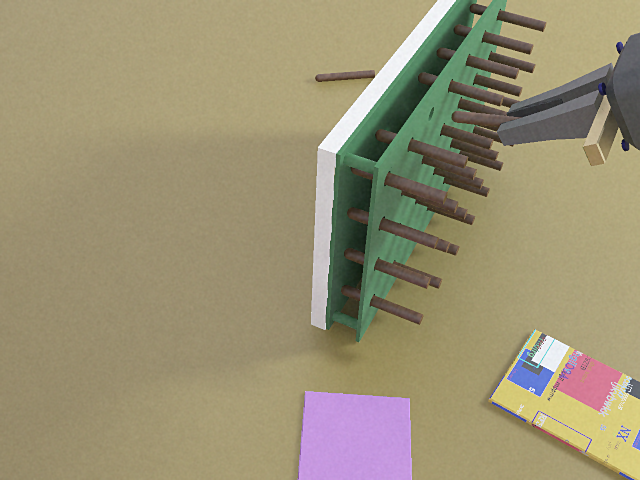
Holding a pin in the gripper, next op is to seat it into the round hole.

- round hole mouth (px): (431,113)
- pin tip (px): (451,116)
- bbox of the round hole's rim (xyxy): [428, 106, 434, 121]
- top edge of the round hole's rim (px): (433,106)
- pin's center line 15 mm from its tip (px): (485,119)
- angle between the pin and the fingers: 36 deg
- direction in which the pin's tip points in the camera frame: [-0.98, -0.13, 0.13]
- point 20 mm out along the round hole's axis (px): (473,127)
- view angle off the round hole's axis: 78 deg
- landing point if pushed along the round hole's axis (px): (433,110)

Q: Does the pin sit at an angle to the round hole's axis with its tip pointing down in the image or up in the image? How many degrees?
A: 11 deg down

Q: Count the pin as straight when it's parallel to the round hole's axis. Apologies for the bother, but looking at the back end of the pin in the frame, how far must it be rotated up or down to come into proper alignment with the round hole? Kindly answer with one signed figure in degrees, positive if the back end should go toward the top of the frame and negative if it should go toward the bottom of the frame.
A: -11°

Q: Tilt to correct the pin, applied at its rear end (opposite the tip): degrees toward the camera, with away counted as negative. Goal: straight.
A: 12°
